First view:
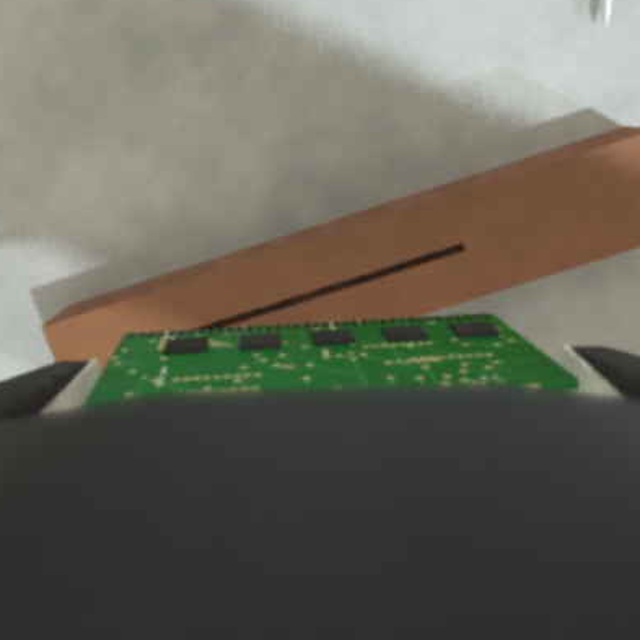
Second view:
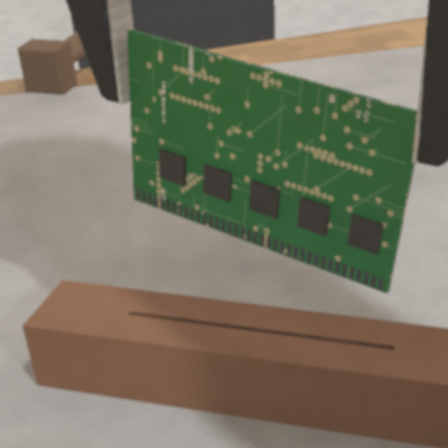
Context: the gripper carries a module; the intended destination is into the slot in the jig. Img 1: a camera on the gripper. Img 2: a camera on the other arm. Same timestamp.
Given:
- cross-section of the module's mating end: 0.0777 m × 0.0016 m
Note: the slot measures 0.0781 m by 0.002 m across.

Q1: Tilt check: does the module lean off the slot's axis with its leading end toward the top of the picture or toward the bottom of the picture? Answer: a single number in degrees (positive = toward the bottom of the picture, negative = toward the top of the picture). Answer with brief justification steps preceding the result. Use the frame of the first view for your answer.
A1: Leading end at (311, 326)
30 mm back along its center line: (326, 371)
If it were straight, that would be at (310, 374)
The difference has a component of 3.5 px toward the top of the picture
At about 5.52 px/mm, that's 3.5 / 5.52 = 0.6 mm
Its rear end leans asin(0.6 / 30) = 1° that way, so its leading end points toward the bottom of the picture
Answer: +1
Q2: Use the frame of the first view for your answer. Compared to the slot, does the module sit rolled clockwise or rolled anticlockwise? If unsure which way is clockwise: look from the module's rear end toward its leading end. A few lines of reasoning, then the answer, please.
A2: Across its leading end, its midline runs from (133, 336) to (483, 316)
Matched to the slot, that would run from (144, 384) to (476, 269)
So it's rolled about 16° clockwise
Answer: clockwise
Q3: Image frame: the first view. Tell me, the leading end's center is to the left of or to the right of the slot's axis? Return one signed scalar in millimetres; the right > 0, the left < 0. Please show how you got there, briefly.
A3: Leading end at (311, 326), slot at (312, 295)
Gap along the axis ≈ 27.3 mm
Pushed straight in, it lands at (312, 295)
Its miss has a component of 0.3 px to the right
Scale that way ≈ 4.06 px/mm
Offset = 0.3 / 4.06 = 0.1 mm
Answer: +0.1
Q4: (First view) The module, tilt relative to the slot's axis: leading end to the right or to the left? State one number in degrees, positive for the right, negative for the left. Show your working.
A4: Leading end at (311, 326)
30 mm back along its center line: (326, 371)
If it were straight, that would be at (310, 374)
The difference has a component of 16.1 px to the right
At about 5.78 px/mm, that's 16.1 / 5.78 = 2.8 mm
Its rear end leans asin(2.8 / 30) = 5° that way, so its leading end points to the left
Answer: -5
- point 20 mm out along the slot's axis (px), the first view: (311, 316)
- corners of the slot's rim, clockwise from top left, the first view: (167, 337), (458, 244), (460, 252), (170, 344)
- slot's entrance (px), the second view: (256, 329)
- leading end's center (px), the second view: (254, 243)
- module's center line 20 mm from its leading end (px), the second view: (258, 170)
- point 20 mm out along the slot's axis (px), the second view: (254, 267)
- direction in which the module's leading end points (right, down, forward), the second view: [-0.07, 0.74, 0.67]
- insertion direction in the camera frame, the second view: [0.02, 0.76, 0.65]
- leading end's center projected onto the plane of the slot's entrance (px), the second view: (256, 330)
